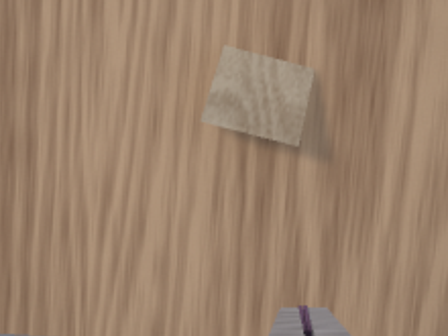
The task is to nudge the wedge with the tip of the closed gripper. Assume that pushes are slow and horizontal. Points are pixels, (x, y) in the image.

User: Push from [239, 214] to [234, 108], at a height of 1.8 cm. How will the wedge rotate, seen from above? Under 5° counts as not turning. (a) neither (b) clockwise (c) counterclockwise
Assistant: b

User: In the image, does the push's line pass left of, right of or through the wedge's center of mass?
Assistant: Left of it

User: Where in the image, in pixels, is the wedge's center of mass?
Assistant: [257, 104]
